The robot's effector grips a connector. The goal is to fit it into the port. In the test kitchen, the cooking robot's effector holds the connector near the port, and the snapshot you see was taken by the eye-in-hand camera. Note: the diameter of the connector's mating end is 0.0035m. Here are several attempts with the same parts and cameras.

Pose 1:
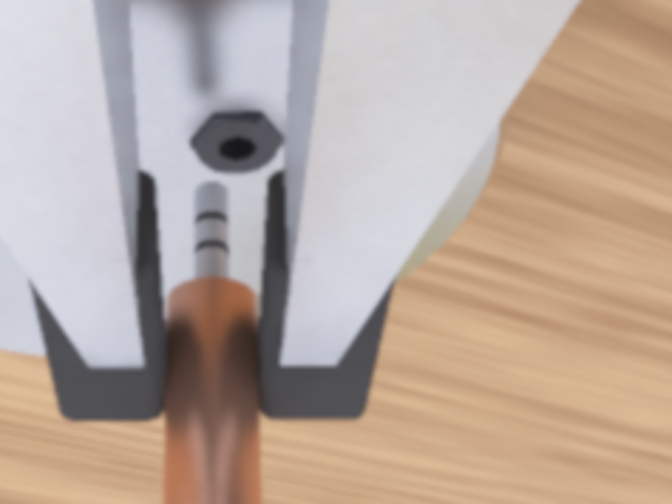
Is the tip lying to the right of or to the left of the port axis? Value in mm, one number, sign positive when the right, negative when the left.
-2.9

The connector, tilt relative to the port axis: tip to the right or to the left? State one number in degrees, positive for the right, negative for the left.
2

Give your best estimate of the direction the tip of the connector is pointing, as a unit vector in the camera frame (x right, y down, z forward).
[0.00, -0.88, 0.47]

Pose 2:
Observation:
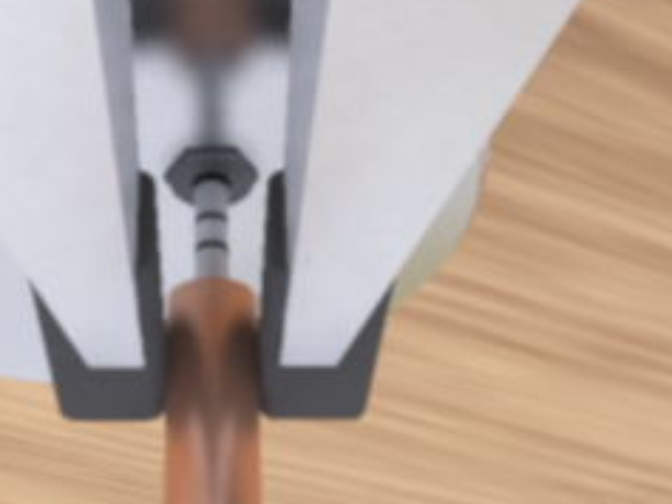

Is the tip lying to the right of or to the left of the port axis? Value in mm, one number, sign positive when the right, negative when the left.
0.0

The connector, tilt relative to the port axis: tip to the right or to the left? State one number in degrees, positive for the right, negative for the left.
0

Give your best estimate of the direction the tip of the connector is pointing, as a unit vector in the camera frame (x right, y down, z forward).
[0.00, -0.88, 0.47]

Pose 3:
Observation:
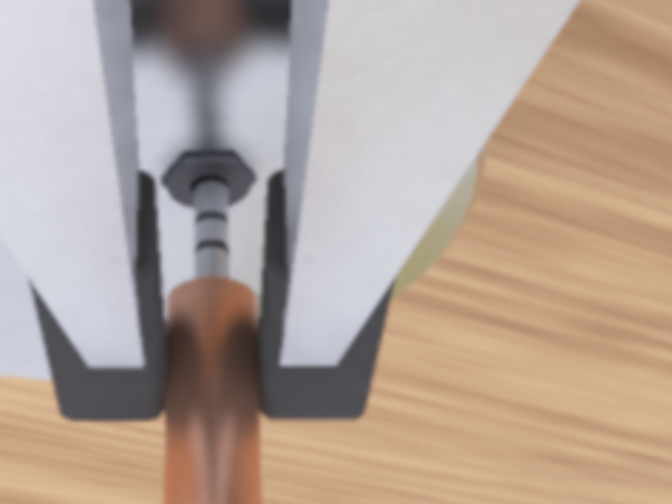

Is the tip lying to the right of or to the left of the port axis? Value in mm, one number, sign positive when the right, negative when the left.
0.3

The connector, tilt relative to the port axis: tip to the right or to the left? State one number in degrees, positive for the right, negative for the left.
1

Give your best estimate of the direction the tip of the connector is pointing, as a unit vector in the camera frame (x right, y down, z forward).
[0.00, -0.88, 0.47]

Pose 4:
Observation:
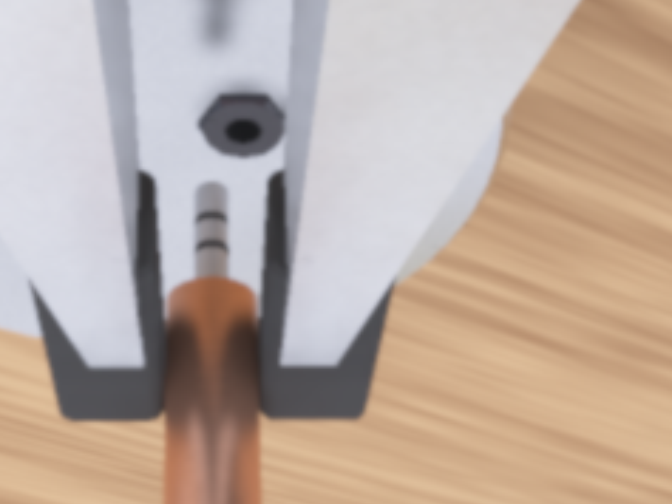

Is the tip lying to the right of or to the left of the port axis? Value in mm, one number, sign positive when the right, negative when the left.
-3.3

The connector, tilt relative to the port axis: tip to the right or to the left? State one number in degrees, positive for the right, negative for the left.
-2

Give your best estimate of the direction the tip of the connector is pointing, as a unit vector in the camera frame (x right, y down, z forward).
[0.00, -0.88, 0.47]

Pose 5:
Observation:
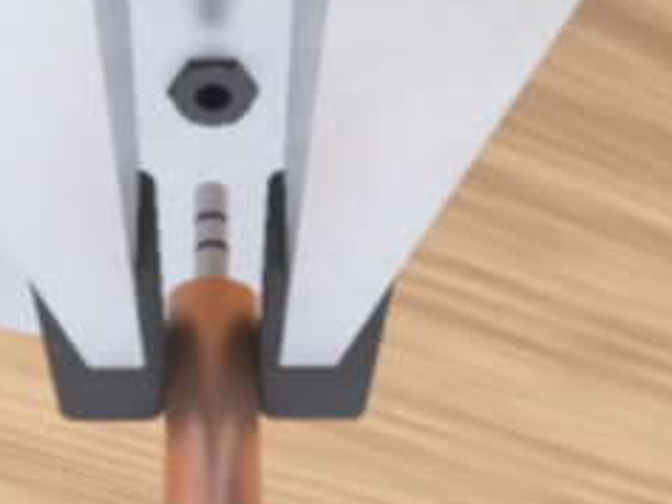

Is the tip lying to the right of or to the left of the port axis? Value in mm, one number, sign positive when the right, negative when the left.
-0.1

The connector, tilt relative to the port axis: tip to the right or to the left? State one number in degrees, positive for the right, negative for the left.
0

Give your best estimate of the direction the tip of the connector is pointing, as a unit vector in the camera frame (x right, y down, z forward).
[0.00, -0.88, 0.47]

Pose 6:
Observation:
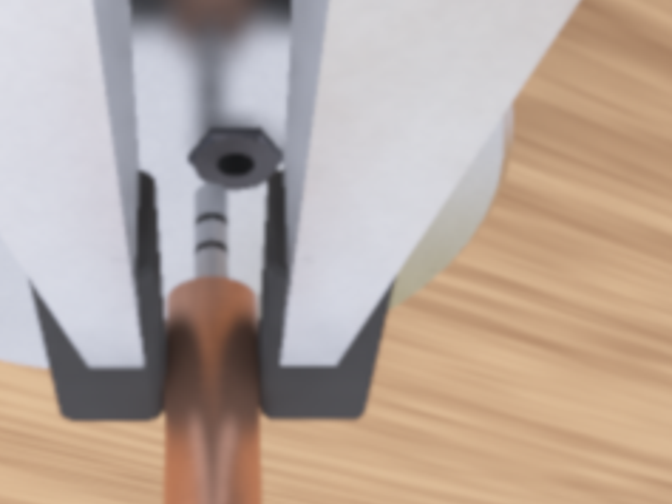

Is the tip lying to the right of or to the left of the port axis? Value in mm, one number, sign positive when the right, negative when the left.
-2.6

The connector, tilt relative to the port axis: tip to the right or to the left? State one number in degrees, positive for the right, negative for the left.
0

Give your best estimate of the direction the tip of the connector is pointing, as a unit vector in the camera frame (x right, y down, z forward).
[0.00, -0.87, 0.49]

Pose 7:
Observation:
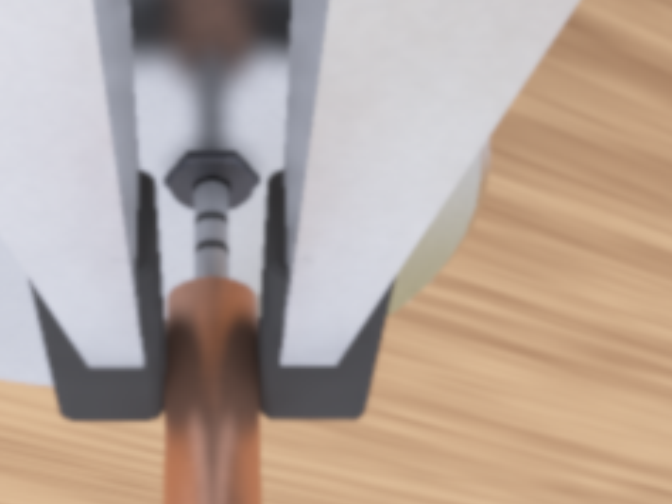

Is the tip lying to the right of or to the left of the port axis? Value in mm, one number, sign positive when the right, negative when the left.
-0.1

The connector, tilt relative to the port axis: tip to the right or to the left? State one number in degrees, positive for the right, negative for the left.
0

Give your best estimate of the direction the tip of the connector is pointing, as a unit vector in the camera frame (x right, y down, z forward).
[0.00, -0.88, 0.47]

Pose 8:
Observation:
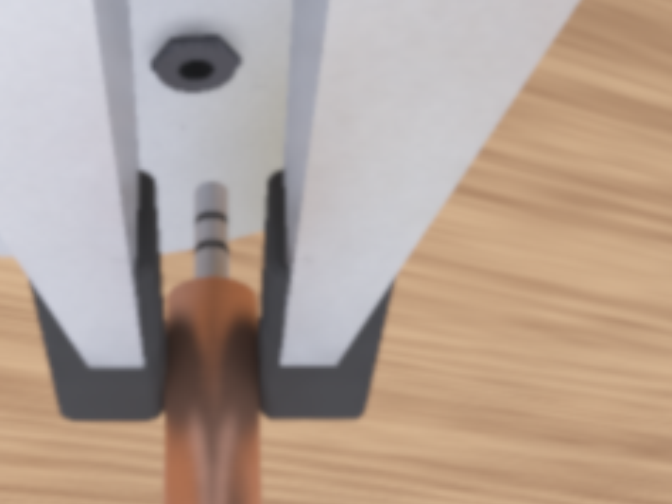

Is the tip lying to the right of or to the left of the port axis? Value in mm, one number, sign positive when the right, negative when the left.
0.8

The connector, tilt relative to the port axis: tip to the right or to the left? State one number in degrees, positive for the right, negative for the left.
3

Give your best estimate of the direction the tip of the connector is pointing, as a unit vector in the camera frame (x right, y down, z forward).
[0.00, -0.88, 0.47]
